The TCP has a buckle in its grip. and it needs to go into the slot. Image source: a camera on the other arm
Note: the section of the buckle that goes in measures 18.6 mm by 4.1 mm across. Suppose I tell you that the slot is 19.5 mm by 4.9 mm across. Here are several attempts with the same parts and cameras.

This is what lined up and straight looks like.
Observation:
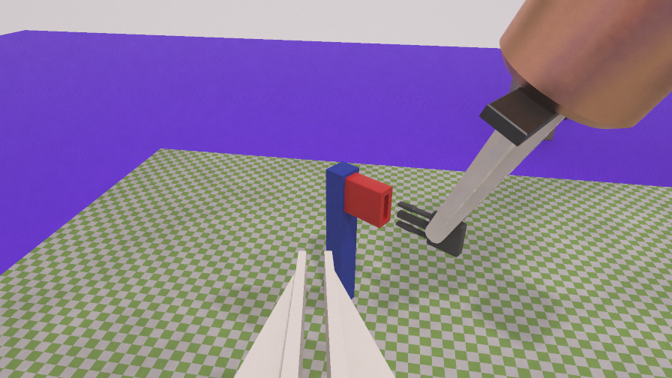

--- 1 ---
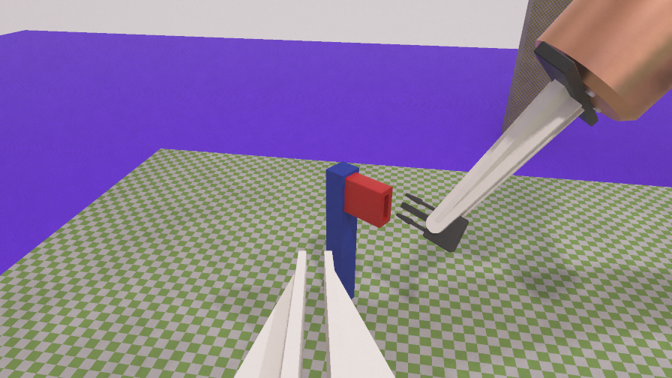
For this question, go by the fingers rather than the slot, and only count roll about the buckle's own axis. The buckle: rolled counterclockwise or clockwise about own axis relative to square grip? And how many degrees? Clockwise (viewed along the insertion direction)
Counterclockwise, 0.1°

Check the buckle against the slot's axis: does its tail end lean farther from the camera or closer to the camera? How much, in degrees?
Closer, 1.7°

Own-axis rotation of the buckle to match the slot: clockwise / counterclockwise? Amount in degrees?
Counterclockwise, 27.6°

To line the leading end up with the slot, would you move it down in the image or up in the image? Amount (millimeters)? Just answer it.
Down, 6.2 mm

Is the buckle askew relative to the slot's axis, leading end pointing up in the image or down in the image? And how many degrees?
Up, 5.9°

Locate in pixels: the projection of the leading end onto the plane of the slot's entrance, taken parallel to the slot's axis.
(395, 201)

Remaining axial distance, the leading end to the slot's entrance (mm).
5.5 mm
